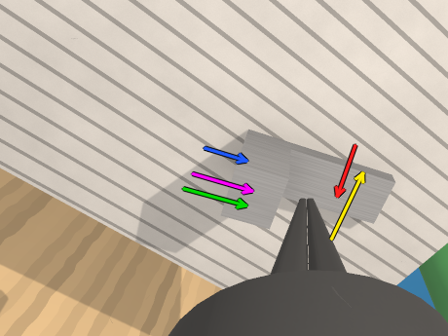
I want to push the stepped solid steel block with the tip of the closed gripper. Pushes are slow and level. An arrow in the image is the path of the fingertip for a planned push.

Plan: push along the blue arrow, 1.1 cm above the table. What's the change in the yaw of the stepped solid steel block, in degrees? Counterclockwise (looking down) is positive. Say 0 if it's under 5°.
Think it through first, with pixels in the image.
The push goes from [205, 148] to [246, 160].
In the image, it goes mostly right.
The center of mass is at [286, 179]. Projected to the push's height, it's at [287, 172].
The push's line passes through the center of mass.
Pushing right, through the center of mass, slides it with almost no turn.
Answer: 0
